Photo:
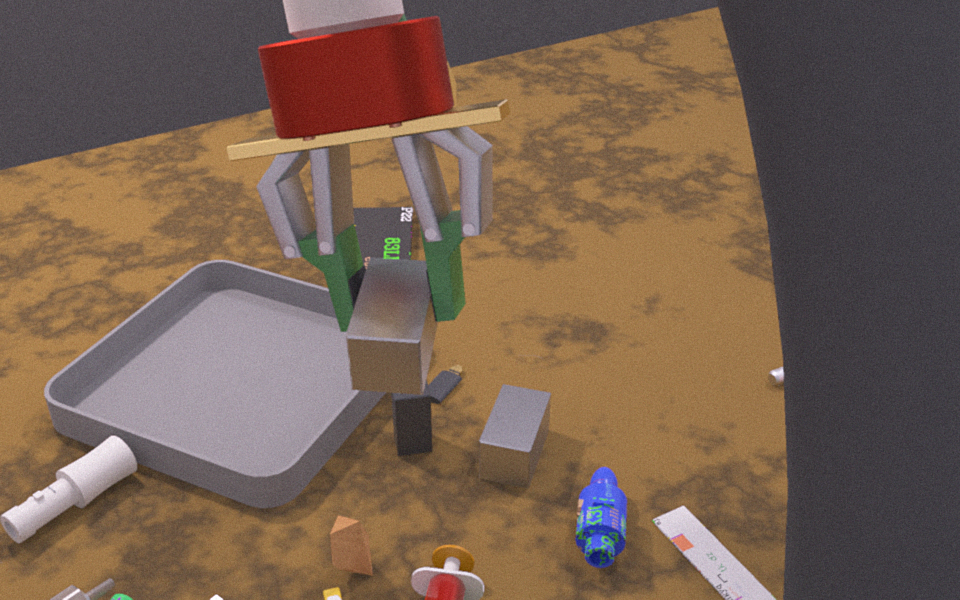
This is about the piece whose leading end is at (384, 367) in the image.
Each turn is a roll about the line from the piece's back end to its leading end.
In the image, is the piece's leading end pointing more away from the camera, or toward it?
toward

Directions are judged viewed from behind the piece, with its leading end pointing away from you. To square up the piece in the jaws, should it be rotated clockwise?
yes
